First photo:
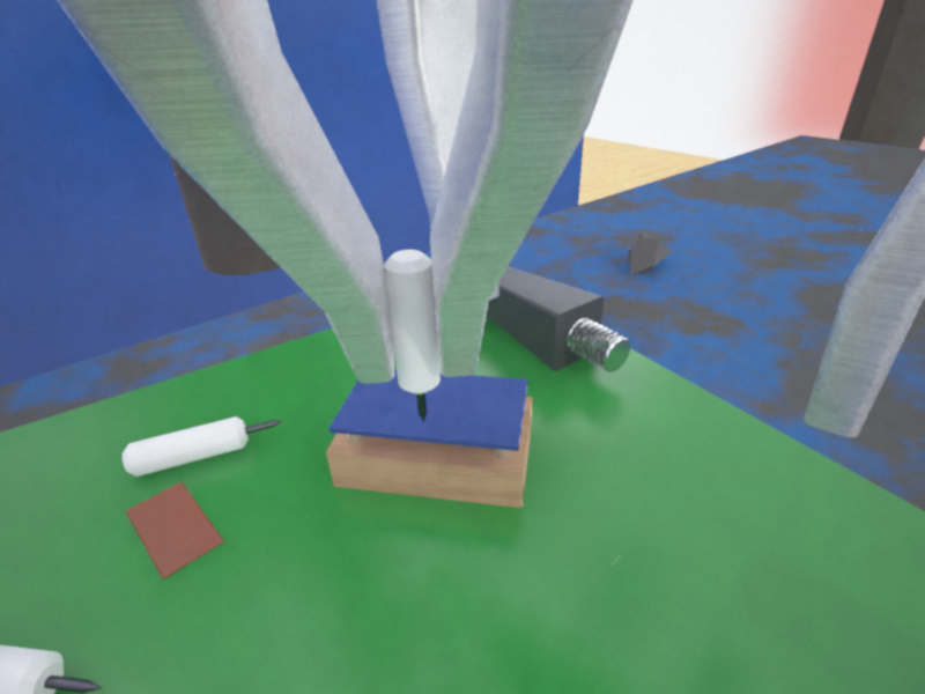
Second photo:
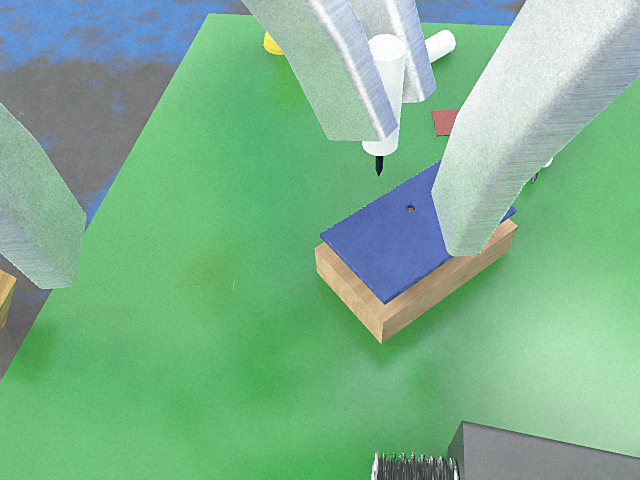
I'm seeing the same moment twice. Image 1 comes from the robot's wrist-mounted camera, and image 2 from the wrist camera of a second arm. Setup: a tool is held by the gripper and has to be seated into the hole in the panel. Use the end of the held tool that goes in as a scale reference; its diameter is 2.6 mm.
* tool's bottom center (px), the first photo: (423, 422)
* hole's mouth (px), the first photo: (422, 413)
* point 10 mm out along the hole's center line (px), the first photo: (420, 387)
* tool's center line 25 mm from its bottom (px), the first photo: (416, 348)
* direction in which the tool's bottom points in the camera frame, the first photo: [0.03, 0.85, 0.53]
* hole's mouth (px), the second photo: (410, 207)
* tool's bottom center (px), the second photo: (378, 176)
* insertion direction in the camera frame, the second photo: [0.06, 0.60, 0.80]
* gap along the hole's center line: 8 mm
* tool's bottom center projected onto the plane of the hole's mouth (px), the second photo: (377, 191)
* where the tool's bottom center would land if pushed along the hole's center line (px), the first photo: (425, 441)
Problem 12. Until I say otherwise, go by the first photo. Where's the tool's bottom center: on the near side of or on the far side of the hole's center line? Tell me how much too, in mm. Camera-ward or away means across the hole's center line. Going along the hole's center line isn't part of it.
13 mm to the near side
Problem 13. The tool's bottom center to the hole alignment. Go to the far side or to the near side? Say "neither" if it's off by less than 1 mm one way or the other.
far side
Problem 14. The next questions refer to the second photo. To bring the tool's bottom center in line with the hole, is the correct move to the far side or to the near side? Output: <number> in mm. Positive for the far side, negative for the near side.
-6
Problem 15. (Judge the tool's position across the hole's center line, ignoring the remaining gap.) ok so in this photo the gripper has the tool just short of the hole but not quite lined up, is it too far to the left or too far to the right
too far to the left
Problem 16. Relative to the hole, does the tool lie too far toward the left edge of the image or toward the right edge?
It lies too far toward the left edge.
